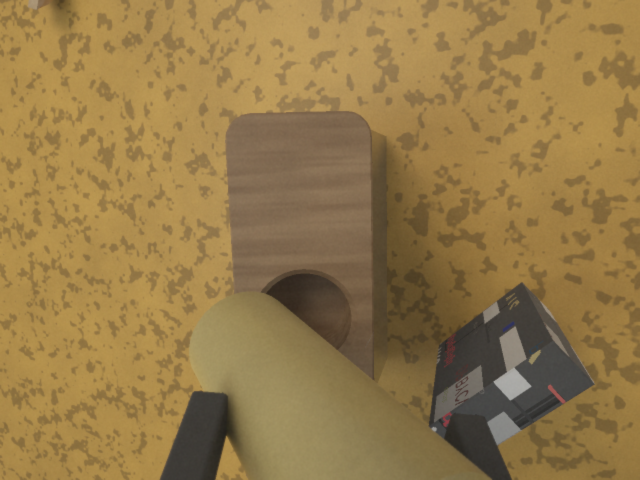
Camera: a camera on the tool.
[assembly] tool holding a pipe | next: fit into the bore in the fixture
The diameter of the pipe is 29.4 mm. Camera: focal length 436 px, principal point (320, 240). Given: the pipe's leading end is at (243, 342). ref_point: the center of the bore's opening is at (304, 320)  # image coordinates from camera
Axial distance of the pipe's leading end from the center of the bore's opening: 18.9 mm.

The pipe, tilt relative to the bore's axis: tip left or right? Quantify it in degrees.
Left, 28°
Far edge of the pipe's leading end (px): (233, 391)
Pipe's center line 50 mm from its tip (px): (338, 460)
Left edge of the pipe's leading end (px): (189, 343)
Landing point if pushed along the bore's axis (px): (252, 319)
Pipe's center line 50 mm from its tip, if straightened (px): (197, 461)
